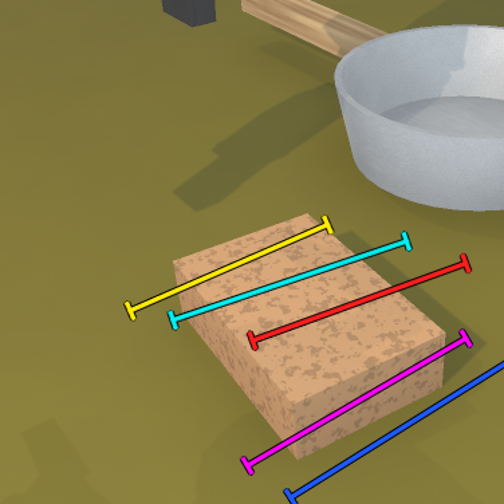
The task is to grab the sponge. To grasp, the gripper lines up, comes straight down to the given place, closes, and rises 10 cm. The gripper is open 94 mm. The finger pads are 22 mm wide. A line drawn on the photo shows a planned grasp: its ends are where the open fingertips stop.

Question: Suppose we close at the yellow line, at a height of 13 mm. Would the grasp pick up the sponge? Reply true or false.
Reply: true
